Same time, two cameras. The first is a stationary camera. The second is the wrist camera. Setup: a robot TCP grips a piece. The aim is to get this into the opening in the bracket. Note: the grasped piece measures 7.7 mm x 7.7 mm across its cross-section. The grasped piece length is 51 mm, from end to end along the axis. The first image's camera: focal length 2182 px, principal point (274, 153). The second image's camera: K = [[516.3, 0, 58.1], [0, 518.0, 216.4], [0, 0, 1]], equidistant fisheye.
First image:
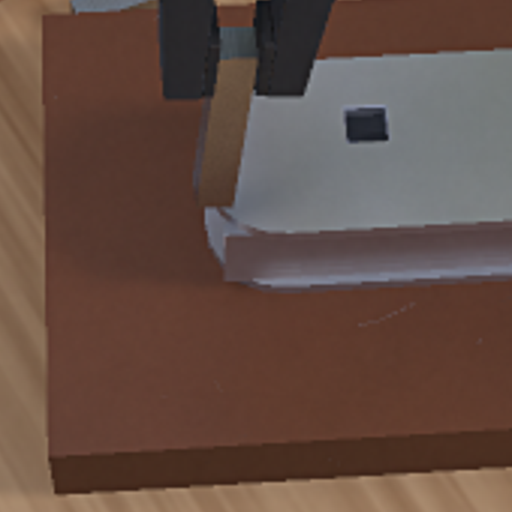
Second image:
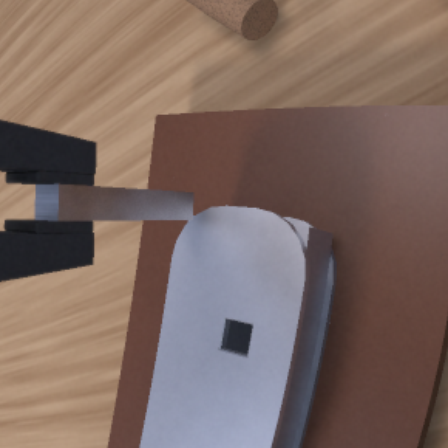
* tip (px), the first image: (212, 192)
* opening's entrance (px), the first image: (366, 123)
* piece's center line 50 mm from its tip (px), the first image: (235, 45)
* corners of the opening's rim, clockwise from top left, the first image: (344, 108), (384, 105), (388, 139), (347, 141)
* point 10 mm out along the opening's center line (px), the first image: (368, 97)
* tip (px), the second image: (182, 205)
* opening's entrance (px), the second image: (235, 337)
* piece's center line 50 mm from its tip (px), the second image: (48, 202)
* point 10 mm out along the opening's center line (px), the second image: (216, 340)
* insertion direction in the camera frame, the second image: [0.76, 0.11, 0.64]
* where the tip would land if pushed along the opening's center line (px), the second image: (196, 208)
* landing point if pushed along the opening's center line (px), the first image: (213, 210)
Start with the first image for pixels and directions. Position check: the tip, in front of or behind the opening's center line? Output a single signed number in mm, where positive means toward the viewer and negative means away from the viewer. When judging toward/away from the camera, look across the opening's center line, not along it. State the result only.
22.6
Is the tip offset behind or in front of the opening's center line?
in front
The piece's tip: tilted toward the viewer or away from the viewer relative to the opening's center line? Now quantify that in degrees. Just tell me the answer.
toward, 3°
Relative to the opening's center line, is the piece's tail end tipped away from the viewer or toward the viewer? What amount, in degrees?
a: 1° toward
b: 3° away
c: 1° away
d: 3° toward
b
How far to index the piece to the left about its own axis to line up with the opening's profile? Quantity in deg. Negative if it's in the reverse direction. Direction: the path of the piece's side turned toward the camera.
3
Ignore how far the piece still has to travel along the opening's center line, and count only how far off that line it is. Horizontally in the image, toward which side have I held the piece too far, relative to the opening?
The left.
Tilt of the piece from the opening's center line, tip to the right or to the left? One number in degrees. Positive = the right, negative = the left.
-6
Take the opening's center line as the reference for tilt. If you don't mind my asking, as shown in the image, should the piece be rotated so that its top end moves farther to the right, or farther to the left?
Its top end should move 6° farther to the left.
